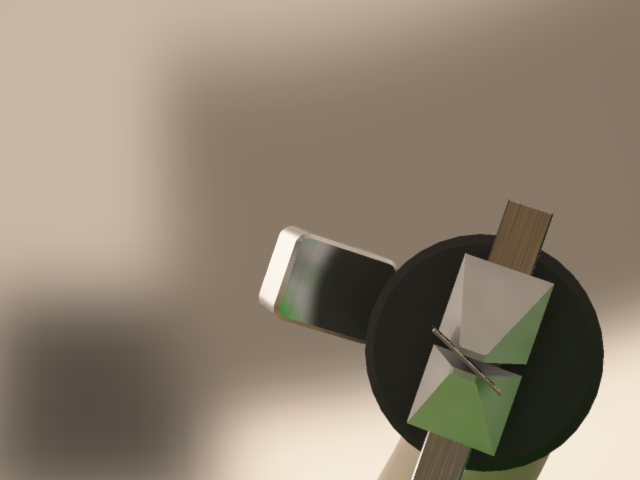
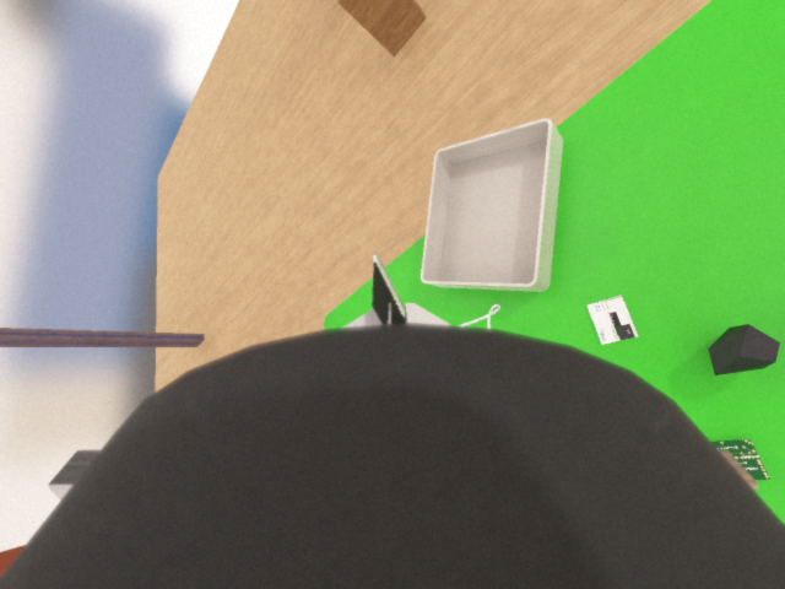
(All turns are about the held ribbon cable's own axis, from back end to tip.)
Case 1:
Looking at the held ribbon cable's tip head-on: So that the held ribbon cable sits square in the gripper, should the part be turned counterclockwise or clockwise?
Counterclockwise

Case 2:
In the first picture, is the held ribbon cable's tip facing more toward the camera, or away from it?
Toward
